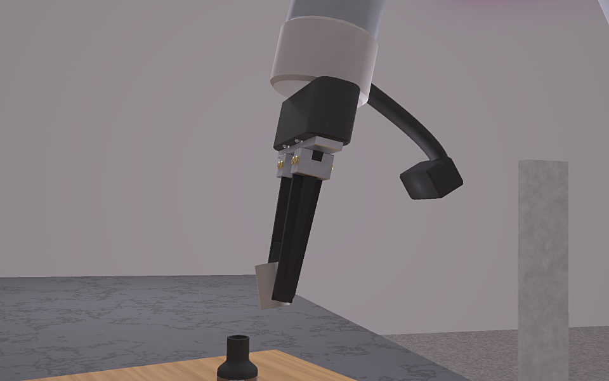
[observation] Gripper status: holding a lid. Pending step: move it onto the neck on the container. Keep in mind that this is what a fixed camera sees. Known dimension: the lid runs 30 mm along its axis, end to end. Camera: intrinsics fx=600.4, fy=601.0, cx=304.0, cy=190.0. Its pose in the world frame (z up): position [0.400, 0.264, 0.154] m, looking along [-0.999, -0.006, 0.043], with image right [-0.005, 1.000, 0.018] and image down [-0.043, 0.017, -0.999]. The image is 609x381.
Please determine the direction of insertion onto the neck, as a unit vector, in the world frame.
[0.00, 0.00, -1.00]
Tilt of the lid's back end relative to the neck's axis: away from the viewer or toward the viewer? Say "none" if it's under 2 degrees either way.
away
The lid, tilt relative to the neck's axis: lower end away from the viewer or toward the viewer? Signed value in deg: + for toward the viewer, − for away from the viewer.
9
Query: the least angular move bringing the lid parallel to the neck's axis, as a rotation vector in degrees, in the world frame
[-10, 8, 0]
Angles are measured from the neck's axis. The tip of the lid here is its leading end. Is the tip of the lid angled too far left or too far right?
Too far right
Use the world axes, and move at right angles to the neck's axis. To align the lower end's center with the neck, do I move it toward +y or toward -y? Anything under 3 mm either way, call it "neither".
-y
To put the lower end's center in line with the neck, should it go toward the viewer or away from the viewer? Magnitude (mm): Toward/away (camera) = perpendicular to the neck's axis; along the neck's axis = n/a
Can't tell exactly from this view: probably between 9.0 mm toward and 5.0 mm away. A closer look or another angle would help.
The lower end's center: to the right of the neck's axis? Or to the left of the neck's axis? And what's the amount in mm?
right, 24.6 mm
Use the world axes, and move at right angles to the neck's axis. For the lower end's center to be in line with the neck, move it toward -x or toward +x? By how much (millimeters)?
Unclear from this view: probably between 5.0 mm +x and 18.0 mm +x. I'd look again from closer, or from another side.
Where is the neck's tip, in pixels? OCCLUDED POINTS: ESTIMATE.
[238, 337]
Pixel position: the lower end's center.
[275, 307]
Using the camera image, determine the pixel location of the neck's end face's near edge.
[237, 339]
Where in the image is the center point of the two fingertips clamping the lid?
[277, 298]
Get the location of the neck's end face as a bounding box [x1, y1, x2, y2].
[227, 334, 249, 339]
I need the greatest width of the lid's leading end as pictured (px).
29 px
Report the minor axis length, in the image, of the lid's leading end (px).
0 px
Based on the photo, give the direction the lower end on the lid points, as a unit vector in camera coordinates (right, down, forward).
[0.15, 0.97, -0.18]
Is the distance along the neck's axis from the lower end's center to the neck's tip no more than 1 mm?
no
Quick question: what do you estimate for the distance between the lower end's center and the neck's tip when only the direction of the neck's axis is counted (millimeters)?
19.2 mm
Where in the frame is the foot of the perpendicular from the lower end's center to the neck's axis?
[238, 308]
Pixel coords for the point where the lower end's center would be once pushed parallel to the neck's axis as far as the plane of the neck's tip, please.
[274, 335]
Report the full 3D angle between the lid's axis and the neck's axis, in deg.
12 degrees
